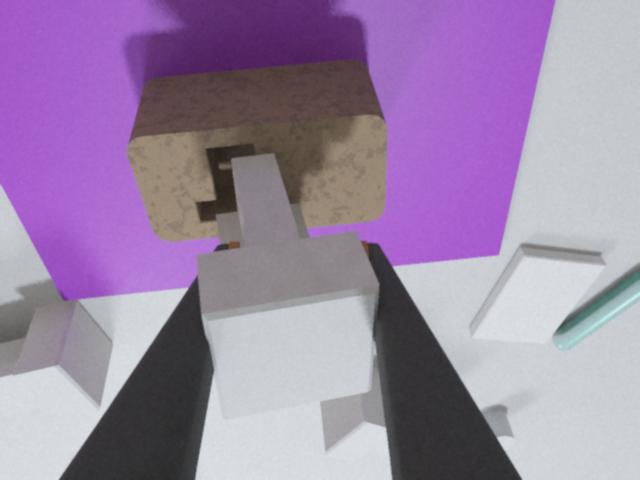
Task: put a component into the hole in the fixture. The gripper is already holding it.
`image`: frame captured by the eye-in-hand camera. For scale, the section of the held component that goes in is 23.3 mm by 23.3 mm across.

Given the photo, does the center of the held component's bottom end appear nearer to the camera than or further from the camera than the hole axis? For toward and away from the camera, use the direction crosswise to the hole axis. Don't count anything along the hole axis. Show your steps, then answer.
Tip at (256, 192), hole at (236, 184)
Gap along the axis ≈ 2.5 mm
Pushed straight in, it lands at (256, 186)
Its miss has a component of 2.5 px further from the camera
Scale that way ≈ 2.91 px/mm
Offset = 2.5 / 2.91 = 0.9 mm
Final answer: Further

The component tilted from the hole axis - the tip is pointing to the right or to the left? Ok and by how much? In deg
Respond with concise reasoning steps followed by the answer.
Tip at (256, 192)
50 mm back along its center line: (289, 329)
If it were straight, that would be at (259, 340)
The difference has a component of 29.6 px to the right
At about 4.81 px/mm, that's 29.6 / 4.81 = 6.2 mm
Its back end leans asin(6.2 / 50) = 7° that way, so its tip points to the left
Final answer: 7° left

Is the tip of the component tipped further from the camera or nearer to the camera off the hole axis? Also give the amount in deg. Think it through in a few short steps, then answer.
Tip at (256, 192)
50 mm back along its center line: (289, 329)
If it were straight, that would be at (259, 340)
The difference has a component of 8.8 px nearer to the camera
At about 3.0 px/mm, that's 8.8 / 3.0 = 2.9 mm
Its back end leans asin(2.9 / 50) = 3° that way, so its tip points further from the camera
Final answer: 3° further

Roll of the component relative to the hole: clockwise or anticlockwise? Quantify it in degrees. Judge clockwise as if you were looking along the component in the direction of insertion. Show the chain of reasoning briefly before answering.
Across its tip, its midline runs from (213, 198) to (298, 186)
Matched to the hole, that would run from (213, 200) to (298, 184)
So it's rolled about 3° clockwise
Final answer: 3° clockwise
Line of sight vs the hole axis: 37°
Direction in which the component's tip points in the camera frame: [-0.22, -0.63, 0.75]
